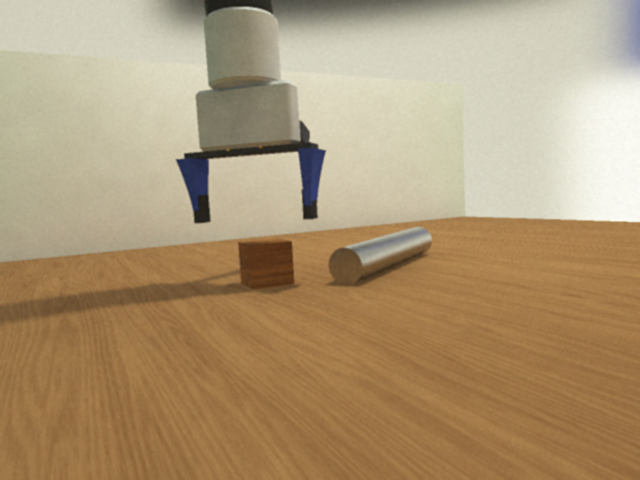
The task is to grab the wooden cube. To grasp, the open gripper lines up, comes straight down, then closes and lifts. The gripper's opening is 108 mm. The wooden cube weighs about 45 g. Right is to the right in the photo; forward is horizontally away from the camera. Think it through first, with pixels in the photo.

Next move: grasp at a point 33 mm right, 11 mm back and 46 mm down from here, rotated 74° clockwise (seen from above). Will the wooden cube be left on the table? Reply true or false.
Open fingertips: [284, 276] and [294, 258]
Their height above the table: 17 mm
Way in: clear.
The fingers overlap it by 25 mm from their tips.
They meet a corner or a slope.
That's too steep for friction to hold.
Answer: true
